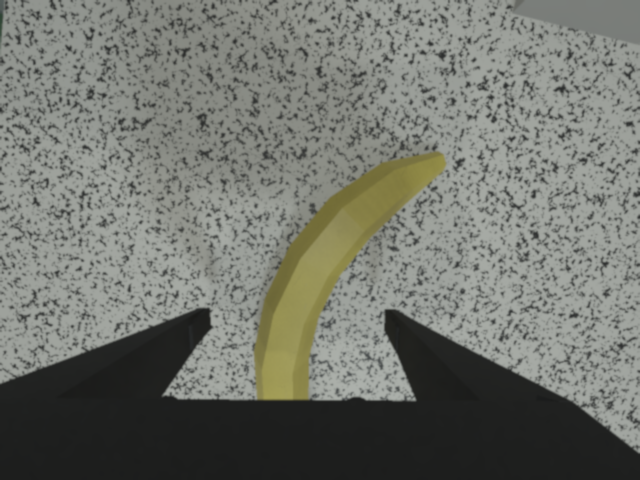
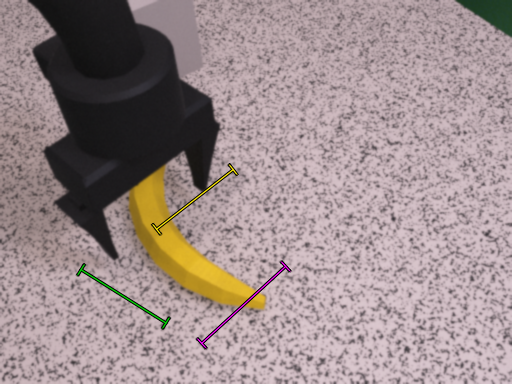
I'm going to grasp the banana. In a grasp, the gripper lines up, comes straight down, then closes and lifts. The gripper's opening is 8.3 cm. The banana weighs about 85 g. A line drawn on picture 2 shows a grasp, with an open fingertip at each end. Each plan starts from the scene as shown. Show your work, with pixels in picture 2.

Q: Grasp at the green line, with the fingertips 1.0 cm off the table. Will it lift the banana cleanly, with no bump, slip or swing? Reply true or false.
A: Open fingertips: (81, 269) and (165, 322)
Way in: clear.
Between the pads: nothing. They close 2.3 cm to the side of it.
Answer: false

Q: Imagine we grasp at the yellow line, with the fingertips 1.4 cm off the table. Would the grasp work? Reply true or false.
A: Open fingertips: (156, 229) and (233, 169)
Way in: a finger hits the banana at (150, 220).
Answer: false
